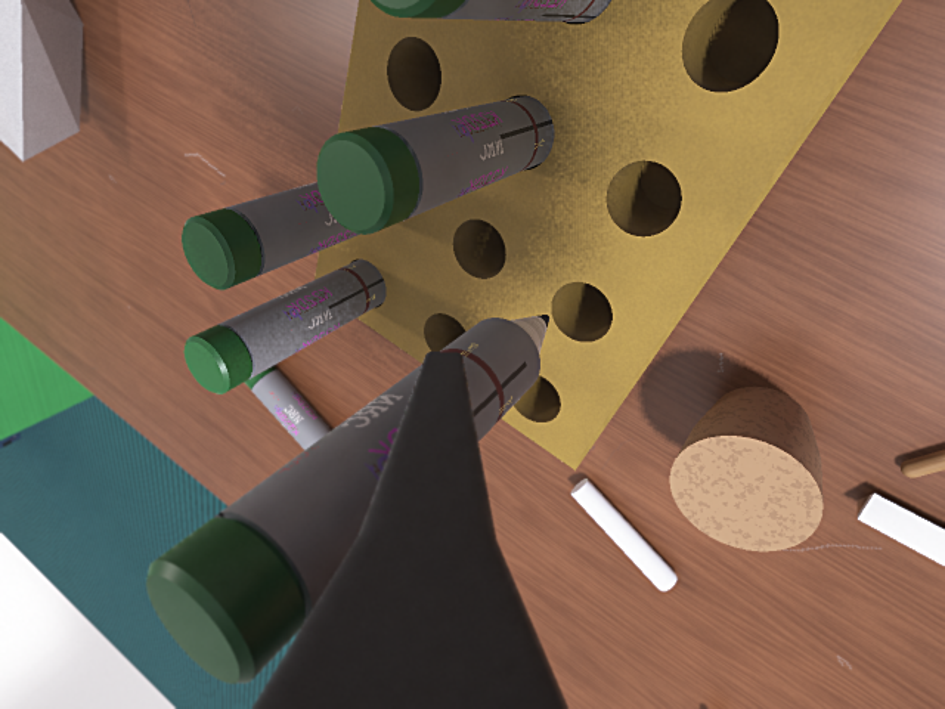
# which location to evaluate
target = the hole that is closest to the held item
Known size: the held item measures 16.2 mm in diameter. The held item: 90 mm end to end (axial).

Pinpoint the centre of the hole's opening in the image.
(581, 312)
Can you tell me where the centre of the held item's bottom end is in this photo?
(546, 317)
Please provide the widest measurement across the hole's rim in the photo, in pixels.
65
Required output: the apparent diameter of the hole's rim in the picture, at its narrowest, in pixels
56
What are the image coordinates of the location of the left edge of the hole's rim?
(551, 305)
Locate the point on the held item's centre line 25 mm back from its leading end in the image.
(492, 365)
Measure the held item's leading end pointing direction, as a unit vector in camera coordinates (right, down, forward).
[0.51, -0.41, 0.76]
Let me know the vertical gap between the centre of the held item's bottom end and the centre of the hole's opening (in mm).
25.1
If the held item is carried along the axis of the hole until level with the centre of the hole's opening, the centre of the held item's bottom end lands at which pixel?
(586, 280)
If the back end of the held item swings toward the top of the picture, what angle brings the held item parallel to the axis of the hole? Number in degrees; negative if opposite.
-1
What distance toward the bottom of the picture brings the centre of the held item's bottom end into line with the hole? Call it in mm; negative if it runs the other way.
9.2
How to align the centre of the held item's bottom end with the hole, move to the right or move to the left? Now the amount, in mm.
0.6 mm left
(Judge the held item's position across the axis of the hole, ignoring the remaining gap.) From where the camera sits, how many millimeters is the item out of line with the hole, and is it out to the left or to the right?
0.6 mm, to the right
